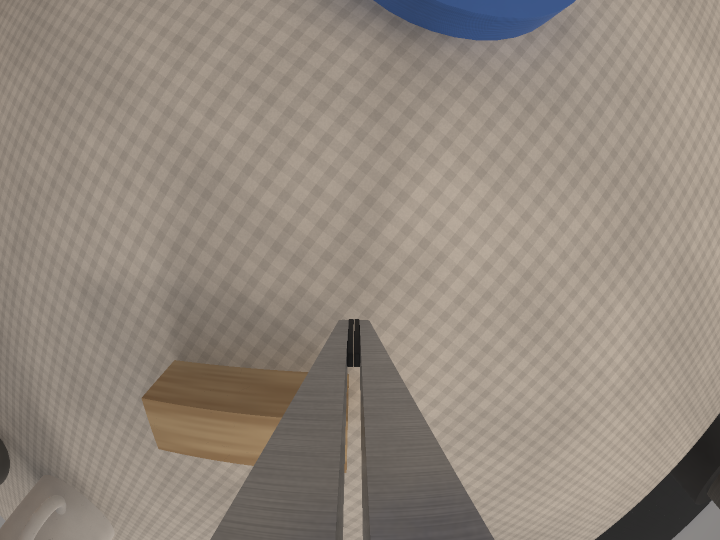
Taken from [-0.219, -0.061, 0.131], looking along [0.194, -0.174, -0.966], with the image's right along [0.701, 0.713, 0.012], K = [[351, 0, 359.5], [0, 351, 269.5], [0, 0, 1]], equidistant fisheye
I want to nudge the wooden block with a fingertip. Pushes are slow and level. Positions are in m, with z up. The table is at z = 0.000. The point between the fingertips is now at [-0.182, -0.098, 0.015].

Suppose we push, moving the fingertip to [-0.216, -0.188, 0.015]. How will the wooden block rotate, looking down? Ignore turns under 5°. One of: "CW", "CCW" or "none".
CCW
